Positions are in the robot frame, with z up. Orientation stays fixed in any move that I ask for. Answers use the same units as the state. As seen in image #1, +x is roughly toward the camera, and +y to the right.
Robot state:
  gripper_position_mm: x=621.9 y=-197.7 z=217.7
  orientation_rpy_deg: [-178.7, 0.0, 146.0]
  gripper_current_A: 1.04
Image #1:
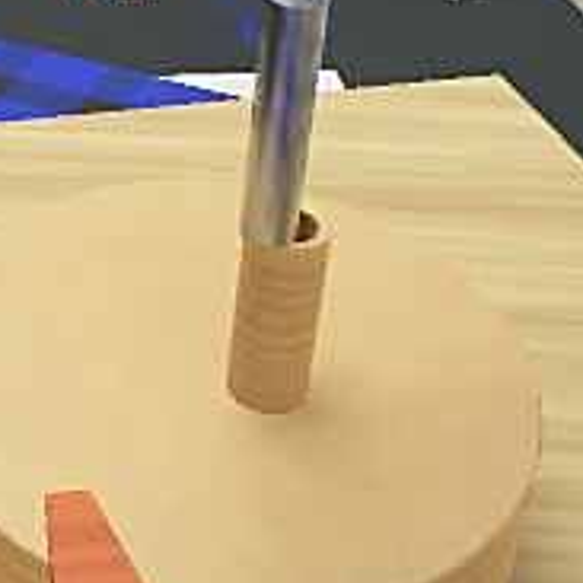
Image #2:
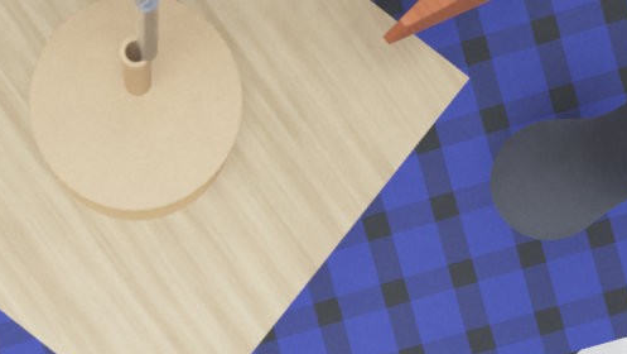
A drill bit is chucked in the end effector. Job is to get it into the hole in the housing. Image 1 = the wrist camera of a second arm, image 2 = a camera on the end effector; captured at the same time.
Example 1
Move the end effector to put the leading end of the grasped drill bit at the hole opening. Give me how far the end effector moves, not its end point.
x=-2.9 y=2.7 z=-0.2
